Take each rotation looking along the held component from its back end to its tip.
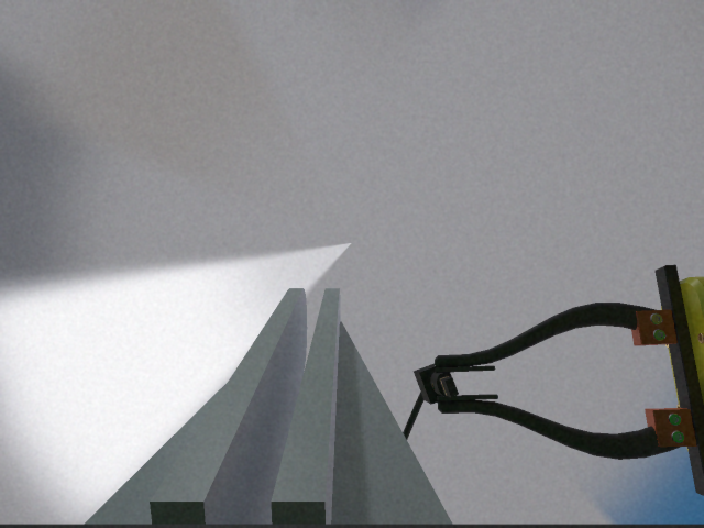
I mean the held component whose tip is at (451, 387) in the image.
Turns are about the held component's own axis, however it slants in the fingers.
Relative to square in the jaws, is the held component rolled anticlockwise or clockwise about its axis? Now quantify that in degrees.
Clockwise, 18°
